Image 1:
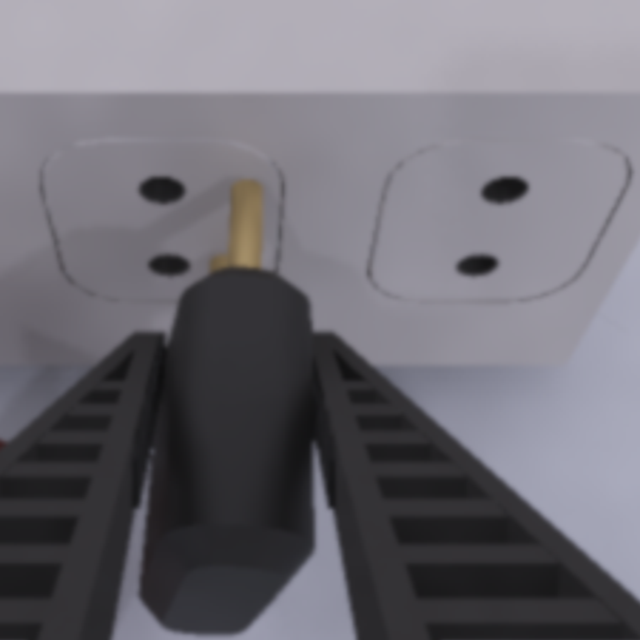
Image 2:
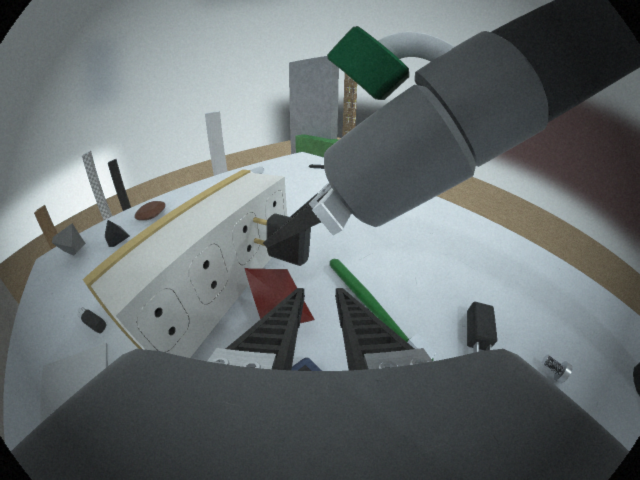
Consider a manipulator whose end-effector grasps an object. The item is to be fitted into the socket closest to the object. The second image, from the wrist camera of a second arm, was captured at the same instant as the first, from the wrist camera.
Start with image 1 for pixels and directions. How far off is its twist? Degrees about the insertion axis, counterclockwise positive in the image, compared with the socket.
-10

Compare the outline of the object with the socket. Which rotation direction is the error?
Clockwise

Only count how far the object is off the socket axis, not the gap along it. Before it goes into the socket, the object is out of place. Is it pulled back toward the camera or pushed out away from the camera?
Pulled back

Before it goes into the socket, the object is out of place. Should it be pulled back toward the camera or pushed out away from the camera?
Pushed out

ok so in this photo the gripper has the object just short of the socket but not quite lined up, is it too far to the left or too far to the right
too far to the right

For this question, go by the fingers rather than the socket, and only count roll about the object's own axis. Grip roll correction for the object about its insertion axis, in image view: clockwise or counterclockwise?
counterclockwise

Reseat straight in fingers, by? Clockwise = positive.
-10°

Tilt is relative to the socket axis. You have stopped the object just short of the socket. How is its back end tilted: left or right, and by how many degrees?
Left, 2°
